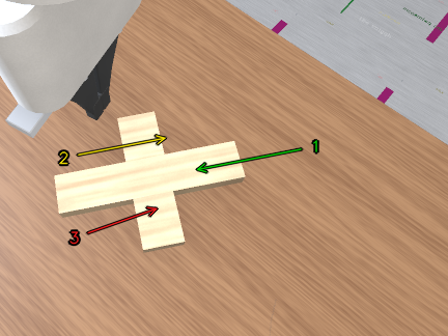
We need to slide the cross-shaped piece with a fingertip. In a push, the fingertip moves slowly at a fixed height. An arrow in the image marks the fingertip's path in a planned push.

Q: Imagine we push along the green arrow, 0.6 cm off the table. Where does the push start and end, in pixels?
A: From (301, 149) to (197, 169)

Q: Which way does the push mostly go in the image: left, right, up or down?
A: left

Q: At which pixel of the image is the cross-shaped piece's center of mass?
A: (149, 179)

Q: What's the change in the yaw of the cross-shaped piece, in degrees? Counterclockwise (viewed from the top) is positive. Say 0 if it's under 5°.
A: 0
